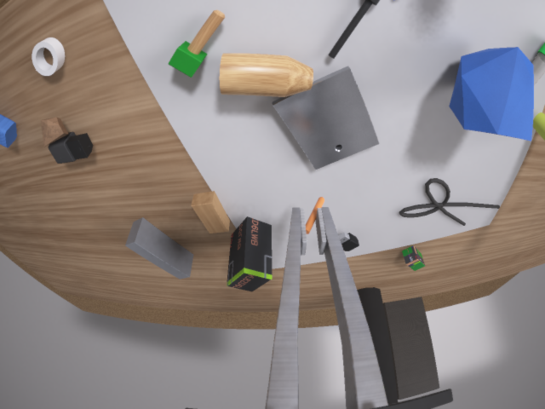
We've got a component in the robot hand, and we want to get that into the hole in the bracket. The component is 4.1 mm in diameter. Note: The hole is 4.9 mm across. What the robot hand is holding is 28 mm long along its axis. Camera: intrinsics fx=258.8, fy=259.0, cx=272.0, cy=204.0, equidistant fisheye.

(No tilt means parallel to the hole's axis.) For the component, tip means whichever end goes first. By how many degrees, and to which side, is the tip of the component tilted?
26° to the right
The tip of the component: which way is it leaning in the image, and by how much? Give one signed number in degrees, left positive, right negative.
-26°
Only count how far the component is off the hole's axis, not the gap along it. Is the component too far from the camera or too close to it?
Too far from the camera, by 4.7 mm.
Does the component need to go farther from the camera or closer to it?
Closer to the camera, by 4.7 mm.
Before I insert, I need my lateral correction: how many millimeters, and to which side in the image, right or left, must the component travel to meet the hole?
18.8 mm, right
